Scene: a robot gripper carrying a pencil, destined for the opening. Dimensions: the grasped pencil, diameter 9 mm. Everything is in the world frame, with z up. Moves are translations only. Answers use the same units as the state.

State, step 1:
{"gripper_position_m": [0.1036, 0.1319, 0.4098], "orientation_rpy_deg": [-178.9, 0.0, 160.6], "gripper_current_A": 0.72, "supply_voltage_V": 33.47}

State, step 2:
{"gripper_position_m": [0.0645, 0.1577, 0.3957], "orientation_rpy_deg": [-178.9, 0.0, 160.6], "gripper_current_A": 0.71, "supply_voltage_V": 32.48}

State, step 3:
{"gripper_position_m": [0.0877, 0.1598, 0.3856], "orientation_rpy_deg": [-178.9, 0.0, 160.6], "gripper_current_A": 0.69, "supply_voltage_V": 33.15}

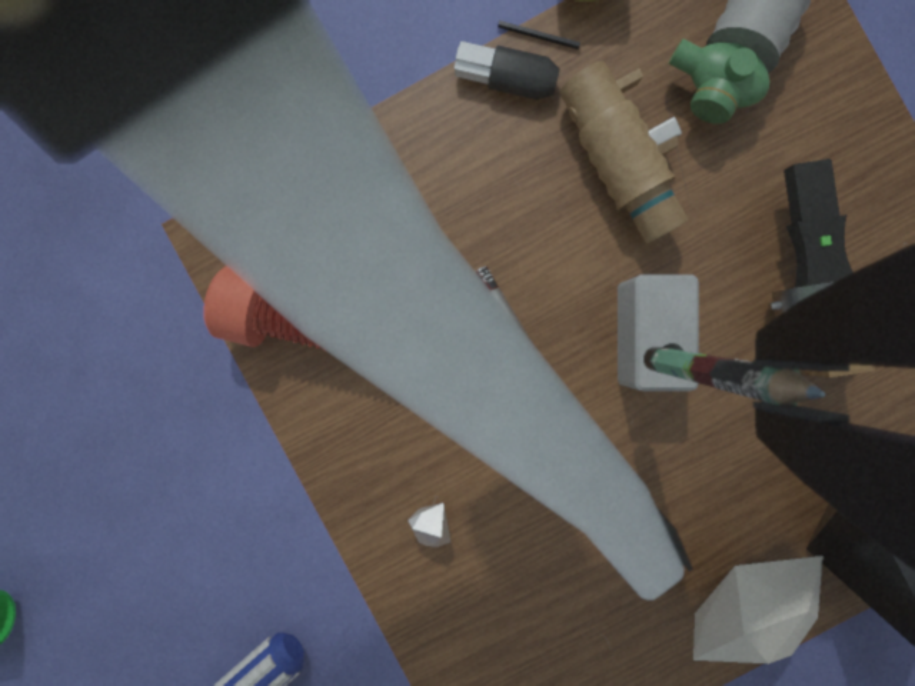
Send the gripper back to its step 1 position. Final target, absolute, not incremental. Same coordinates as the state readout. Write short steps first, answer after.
Now at [0.0877, 0.1598, 0.3856]
Move by [0.0159, -0.0279, 0.0242]
x: 0.0877 + 0.0159 = 0.1036
y: 0.1598 - 0.0279 = 0.1319
z: 0.3856 + 0.0242 = 0.4098
Answer: [0.1036, 0.1319, 0.4098]

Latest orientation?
[-178.9, 0.0, 160.6]
